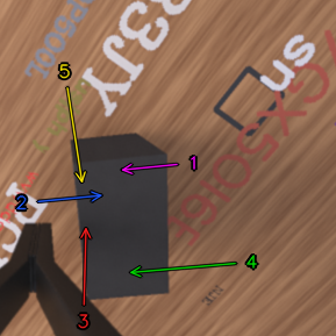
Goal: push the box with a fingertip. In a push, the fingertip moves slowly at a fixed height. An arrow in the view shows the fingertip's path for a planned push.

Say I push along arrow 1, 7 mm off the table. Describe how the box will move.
It slides, and turns counterclockwise by about 30° (seen from above).
